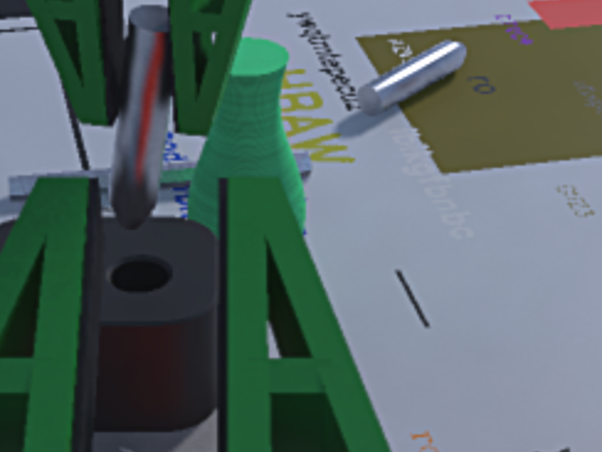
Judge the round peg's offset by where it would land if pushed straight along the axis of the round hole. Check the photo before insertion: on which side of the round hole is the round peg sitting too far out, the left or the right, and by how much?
The left, 1 mm

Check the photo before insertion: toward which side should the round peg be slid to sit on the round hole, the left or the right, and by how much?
The right, 1 mm

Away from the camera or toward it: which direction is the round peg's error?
Away from the camera.

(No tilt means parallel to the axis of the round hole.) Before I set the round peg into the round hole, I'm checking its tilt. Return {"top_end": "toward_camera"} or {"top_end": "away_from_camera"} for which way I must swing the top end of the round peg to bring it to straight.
{"top_end": "away_from_camera"}

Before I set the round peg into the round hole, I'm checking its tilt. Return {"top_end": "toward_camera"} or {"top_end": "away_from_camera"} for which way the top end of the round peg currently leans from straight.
{"top_end": "toward_camera"}

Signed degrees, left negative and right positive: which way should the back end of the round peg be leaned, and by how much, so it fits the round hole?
-7.6°

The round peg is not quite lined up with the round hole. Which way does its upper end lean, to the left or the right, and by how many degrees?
To the right, 7.6°

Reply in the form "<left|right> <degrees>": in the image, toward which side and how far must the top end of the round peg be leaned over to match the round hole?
left 7.6
